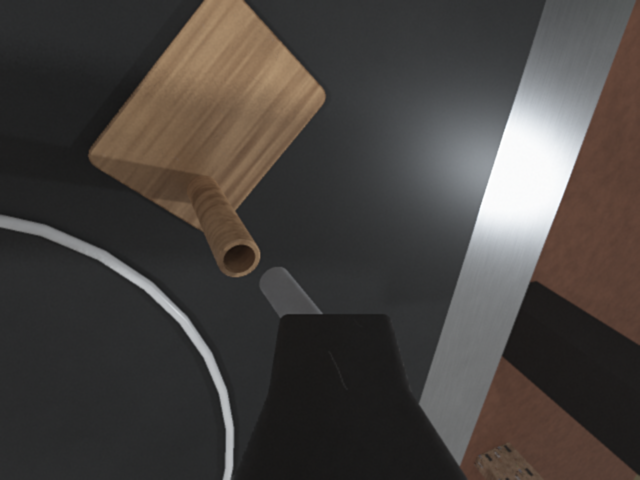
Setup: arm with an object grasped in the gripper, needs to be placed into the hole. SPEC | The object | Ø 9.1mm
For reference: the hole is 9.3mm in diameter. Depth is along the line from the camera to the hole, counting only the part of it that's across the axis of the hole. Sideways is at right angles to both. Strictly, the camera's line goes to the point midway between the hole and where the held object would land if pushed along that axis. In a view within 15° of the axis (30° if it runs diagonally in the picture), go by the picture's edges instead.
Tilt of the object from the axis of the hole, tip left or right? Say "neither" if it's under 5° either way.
neither
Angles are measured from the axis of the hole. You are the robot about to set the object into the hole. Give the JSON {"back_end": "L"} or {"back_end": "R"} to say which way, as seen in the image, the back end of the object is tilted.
{"back_end": "R"}
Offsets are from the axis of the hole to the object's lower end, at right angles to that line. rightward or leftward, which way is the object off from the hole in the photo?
rightward
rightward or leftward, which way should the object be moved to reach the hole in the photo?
leftward
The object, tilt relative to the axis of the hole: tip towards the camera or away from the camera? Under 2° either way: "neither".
Towards
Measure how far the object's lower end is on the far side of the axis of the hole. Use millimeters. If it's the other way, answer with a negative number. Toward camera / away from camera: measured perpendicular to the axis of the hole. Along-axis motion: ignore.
+7.4
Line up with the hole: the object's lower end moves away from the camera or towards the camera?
Towards
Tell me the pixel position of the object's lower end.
(274, 280)
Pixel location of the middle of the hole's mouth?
(239, 259)
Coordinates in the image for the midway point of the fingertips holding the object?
(334, 366)
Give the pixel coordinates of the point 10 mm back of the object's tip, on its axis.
(289, 300)
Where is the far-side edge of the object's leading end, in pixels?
(280, 290)
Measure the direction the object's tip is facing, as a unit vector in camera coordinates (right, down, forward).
[-0.48, -0.45, 0.75]
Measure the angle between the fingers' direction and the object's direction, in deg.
29
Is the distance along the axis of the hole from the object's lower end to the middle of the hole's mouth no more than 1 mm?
No
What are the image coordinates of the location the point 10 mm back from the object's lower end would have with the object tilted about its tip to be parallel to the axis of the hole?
(286, 300)
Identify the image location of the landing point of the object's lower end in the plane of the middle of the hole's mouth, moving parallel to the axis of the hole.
(266, 267)
